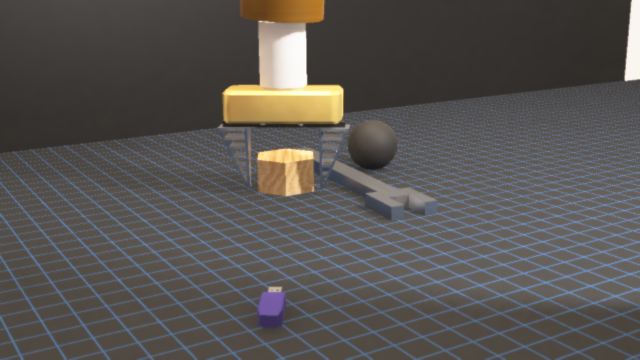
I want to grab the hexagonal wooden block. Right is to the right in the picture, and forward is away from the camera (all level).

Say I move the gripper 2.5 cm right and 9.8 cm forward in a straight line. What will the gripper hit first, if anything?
The hexagonal wooden block
